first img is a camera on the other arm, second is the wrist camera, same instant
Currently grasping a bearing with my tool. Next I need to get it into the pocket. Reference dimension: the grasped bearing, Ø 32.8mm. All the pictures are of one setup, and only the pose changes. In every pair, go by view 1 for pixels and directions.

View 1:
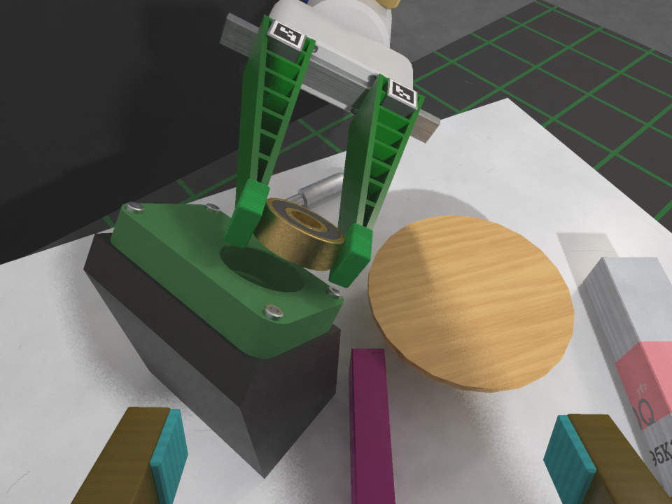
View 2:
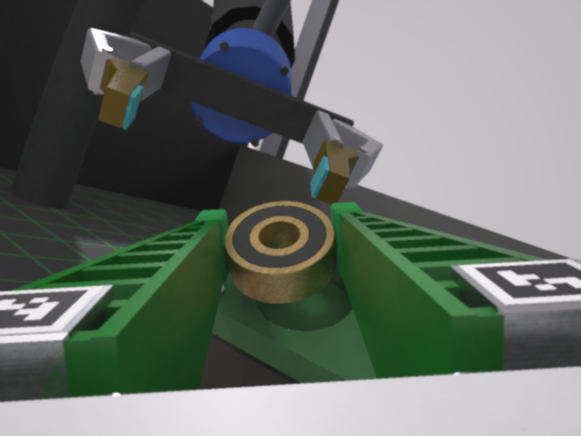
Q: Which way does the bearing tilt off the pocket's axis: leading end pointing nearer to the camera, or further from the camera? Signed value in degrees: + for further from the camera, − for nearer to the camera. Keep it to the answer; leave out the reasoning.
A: -0.5
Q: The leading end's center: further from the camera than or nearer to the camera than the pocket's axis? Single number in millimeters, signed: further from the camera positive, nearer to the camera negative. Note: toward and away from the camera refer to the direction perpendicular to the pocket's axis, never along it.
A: 0.9
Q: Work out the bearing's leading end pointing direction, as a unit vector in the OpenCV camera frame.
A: [-0.46, 0.84, 0.27]

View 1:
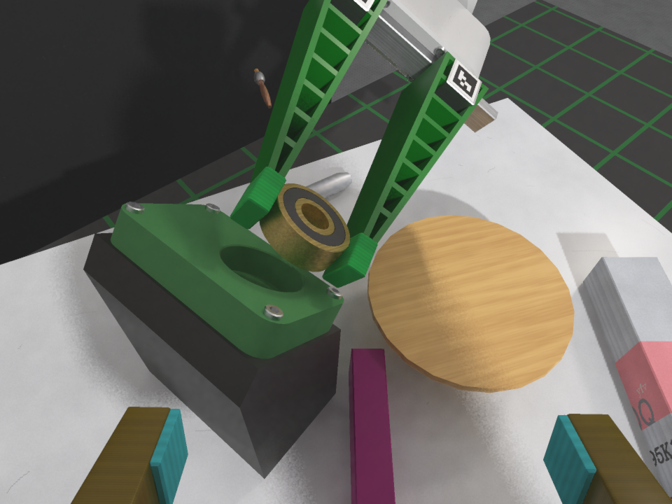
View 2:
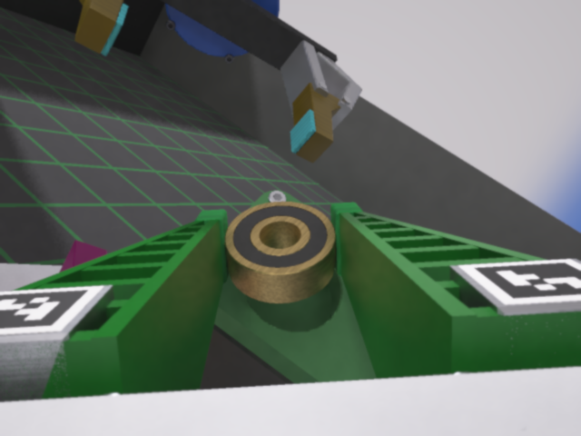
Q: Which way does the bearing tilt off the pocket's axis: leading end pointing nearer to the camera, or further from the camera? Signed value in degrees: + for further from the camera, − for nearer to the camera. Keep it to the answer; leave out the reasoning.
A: 15.9
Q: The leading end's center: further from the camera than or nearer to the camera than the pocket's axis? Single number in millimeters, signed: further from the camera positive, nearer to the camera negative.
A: 2.1
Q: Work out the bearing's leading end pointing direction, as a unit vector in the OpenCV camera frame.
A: [-0.61, 0.62, 0.50]
